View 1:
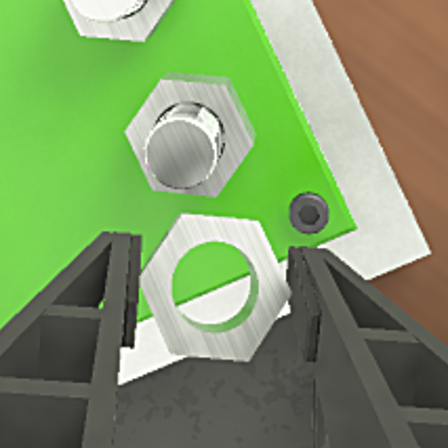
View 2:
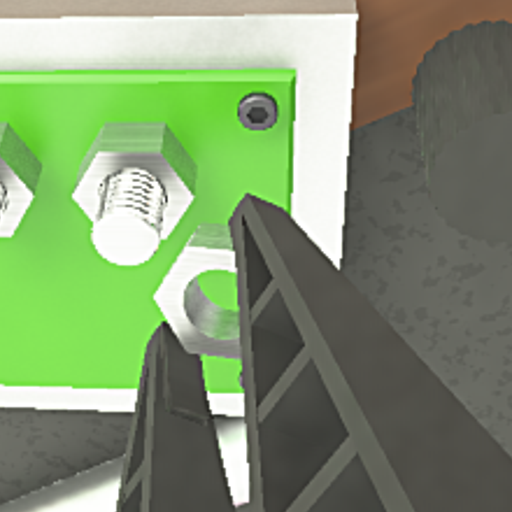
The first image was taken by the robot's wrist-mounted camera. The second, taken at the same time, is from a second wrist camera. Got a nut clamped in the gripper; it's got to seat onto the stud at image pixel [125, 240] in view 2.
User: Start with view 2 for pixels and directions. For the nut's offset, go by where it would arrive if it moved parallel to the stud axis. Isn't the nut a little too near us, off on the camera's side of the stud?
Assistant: No
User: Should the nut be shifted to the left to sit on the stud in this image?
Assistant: Yes
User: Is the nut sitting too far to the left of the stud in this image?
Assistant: No
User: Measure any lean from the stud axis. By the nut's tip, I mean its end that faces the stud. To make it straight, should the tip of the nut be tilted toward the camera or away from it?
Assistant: The tip should be tilted 13° toward the camera.
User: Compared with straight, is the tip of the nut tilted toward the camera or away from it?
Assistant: The tip is tilted 13° away from the camera.
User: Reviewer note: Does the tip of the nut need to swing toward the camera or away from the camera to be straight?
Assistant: The tip needs to swing 13° toward the camera.
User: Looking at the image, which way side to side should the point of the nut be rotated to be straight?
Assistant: Left
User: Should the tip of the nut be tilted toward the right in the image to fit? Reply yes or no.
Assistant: no
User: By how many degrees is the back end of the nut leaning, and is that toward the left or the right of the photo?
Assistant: 11°, toward the left.
